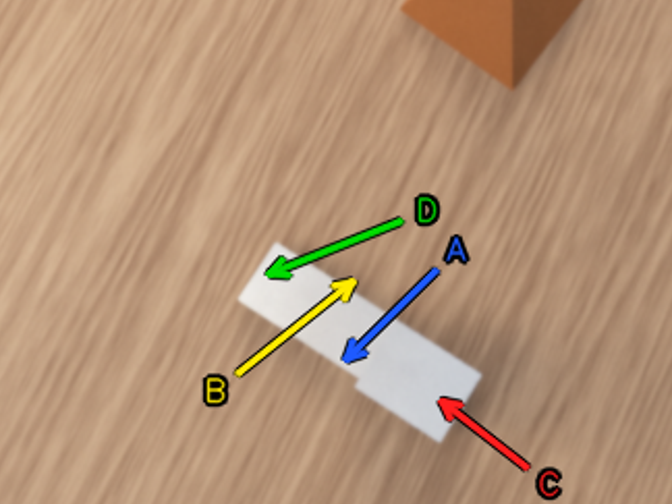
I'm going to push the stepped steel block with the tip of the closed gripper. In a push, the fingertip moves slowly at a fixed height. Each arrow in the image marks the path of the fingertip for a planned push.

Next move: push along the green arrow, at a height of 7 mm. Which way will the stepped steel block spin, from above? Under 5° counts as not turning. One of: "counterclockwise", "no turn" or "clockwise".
counterclockwise
